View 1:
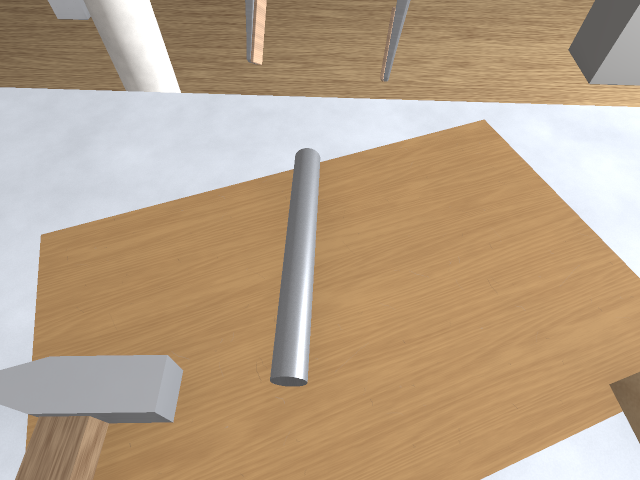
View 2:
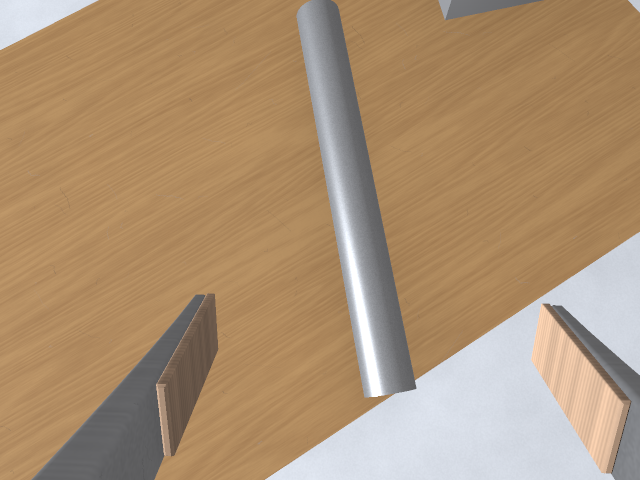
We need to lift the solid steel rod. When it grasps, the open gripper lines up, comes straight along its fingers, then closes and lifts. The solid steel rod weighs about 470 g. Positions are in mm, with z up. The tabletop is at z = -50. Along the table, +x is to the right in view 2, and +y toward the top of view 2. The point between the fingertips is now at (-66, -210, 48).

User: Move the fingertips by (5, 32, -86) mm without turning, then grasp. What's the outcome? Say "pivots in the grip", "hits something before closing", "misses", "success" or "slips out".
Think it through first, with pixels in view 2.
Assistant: Open fingertips: (278, 265) and (460, 270)
Their height above the table: 12 mm
Way in: clear.
The fingers overlap it by 16 mm from their tips.
Width at the pads: 22 mm
Once gripped, the pads press on it about 15° from head-on.
Weight: about 470 g
Center of mass: (350, 184)
That's more twist than the pads can resist.
Answer: pivots in the grip

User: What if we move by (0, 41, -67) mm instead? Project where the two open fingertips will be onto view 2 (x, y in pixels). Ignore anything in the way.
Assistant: (260, 233) and (456, 238)

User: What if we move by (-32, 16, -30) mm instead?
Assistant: (137, 278) and (384, 285)

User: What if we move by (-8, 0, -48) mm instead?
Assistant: (225, 336) and (455, 344)

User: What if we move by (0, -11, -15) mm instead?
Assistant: (227, 367) and (517, 377)

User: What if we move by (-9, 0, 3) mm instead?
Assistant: (175, 320) and (499, 330)

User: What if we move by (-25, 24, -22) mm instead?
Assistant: (153, 246) and (411, 253)

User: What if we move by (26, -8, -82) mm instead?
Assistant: (327, 364) and (524, 371)
